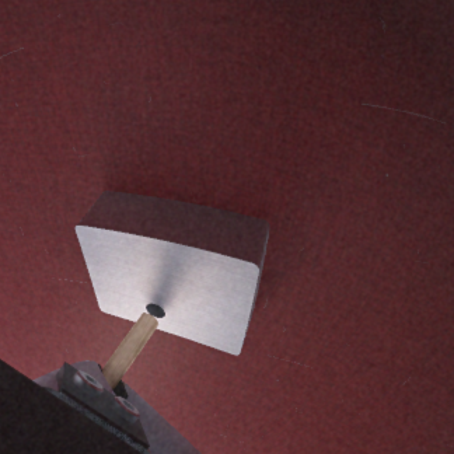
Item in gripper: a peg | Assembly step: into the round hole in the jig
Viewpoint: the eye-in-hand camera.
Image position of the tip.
[150, 319]
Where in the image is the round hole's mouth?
[155, 310]
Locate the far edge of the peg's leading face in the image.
[148, 323]
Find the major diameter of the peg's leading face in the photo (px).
20
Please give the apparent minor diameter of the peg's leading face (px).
8
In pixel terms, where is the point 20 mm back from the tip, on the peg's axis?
[128, 350]
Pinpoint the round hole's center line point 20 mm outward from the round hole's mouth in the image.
[139, 341]
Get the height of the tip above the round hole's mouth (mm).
5.2
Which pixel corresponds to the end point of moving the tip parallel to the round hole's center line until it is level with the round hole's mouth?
[154, 311]
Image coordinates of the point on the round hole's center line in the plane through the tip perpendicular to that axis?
[151, 318]
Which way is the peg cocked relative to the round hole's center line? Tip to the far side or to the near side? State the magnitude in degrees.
7.5° to the near side
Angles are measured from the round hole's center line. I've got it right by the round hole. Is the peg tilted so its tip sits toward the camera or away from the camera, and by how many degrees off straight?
Tip toward the camera, 7.5°
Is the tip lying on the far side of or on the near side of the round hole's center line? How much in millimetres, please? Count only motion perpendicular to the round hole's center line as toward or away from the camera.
1.4 mm to the far side
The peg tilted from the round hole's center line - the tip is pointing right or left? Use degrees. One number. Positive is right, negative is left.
6.7
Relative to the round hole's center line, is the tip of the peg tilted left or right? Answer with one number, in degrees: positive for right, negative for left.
6.7
